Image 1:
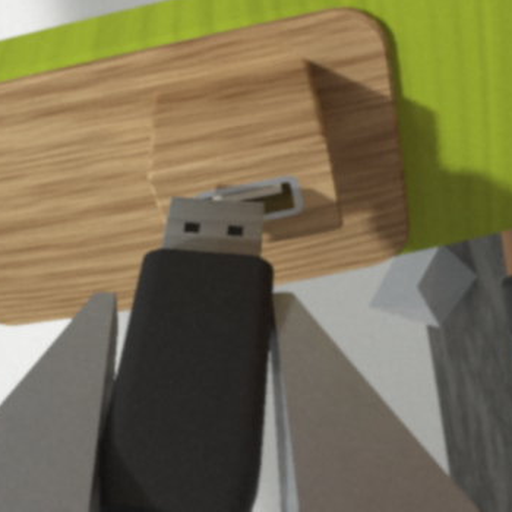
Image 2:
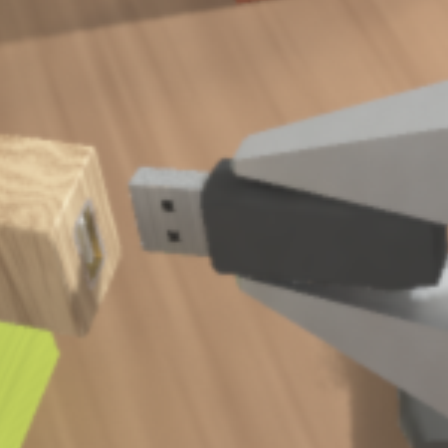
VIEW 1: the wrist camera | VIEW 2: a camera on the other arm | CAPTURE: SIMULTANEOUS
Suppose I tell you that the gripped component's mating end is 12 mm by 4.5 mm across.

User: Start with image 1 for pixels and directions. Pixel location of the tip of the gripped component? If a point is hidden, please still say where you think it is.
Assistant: (217, 211)
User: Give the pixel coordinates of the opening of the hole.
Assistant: (248, 203)
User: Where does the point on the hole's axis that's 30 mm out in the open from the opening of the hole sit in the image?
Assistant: (262, 376)
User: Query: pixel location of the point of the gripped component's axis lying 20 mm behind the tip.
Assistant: (200, 332)
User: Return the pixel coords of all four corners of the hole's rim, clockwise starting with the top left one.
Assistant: (200, 198), (289, 181), (296, 208), (209, 225)
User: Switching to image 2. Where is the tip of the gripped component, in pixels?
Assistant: (140, 209)
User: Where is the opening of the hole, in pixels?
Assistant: (89, 245)
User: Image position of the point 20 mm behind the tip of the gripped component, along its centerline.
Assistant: (270, 220)
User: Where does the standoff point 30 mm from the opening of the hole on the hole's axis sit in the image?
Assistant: (288, 278)
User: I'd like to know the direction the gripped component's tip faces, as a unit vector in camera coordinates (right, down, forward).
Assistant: [-0.96, -0.10, 0.27]
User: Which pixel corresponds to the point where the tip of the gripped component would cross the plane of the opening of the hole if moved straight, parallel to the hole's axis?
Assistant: (98, 202)
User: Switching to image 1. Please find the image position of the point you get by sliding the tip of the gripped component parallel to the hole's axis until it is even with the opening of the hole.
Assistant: (216, 179)
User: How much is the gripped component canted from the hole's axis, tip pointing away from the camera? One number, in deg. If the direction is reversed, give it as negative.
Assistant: -1
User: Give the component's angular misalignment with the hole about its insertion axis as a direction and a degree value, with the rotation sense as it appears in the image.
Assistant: clockwise 14 deg
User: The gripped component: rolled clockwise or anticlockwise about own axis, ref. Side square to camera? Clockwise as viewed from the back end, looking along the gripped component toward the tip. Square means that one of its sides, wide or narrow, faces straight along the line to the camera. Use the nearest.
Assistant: Anticlockwise
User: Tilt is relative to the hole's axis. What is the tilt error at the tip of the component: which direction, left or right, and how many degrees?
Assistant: Right, 7°
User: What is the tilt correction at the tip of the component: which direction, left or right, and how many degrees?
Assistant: Left, 7°
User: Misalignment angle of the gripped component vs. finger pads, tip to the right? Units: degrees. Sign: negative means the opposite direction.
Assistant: +7
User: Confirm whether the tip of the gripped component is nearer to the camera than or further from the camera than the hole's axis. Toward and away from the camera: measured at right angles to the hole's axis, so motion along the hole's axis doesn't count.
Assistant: Nearer
